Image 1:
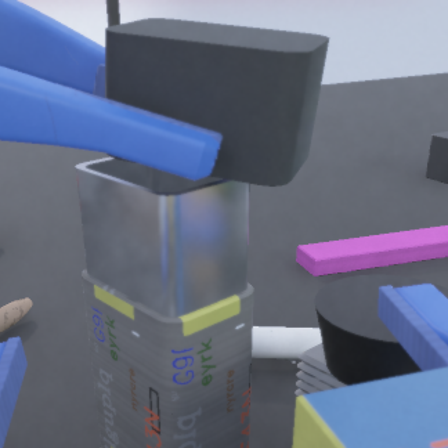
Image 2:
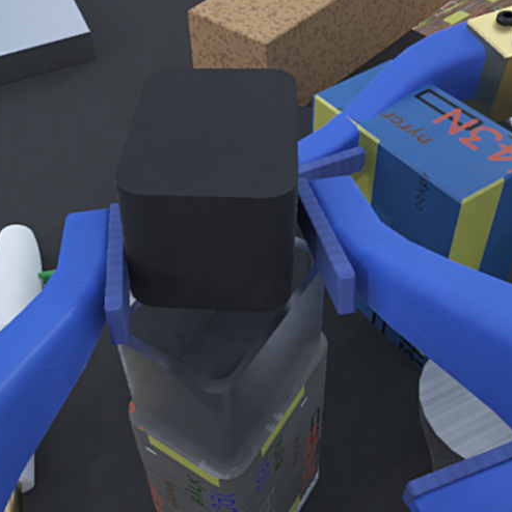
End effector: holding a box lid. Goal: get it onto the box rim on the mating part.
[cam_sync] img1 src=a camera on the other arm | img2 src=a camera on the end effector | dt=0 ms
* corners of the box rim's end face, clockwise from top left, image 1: (69, 165), (153, 147), (257, 173), (167, 198)
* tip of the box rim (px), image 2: (222, 291)
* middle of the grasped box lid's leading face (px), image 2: (216, 233)
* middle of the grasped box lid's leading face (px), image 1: (208, 154)
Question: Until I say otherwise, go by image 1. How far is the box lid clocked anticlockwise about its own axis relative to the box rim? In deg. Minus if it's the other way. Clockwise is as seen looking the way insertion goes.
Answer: 30
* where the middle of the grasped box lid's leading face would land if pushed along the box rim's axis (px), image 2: (217, 246)
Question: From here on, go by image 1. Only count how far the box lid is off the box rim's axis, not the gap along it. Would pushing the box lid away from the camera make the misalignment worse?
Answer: No
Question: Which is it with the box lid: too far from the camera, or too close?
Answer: Too close to the camera, 2 mm.
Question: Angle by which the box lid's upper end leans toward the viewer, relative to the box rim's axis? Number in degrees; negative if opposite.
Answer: 4
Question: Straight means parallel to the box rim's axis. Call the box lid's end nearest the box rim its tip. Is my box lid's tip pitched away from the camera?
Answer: Yes.
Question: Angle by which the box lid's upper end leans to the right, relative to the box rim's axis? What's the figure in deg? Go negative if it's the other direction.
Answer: 5
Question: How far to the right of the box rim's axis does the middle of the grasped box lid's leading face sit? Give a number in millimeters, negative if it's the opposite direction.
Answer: 10
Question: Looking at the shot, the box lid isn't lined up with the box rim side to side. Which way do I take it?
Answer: Left
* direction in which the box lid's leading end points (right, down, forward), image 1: [-0.05, 0.84, 0.54]
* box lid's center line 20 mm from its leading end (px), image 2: (213, 135)
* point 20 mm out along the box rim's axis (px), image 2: (214, 205)
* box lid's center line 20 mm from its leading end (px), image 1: (218, 46)
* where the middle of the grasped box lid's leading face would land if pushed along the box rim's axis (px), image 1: (208, 170)
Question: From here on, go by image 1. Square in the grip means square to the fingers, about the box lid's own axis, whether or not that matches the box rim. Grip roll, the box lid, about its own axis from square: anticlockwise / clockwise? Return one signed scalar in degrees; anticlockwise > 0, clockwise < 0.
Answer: -11
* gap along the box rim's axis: 3 mm
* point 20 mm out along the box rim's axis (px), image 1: (154, 65)
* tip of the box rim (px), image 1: (159, 169)
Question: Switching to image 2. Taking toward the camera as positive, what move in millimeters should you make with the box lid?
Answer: 10 mm
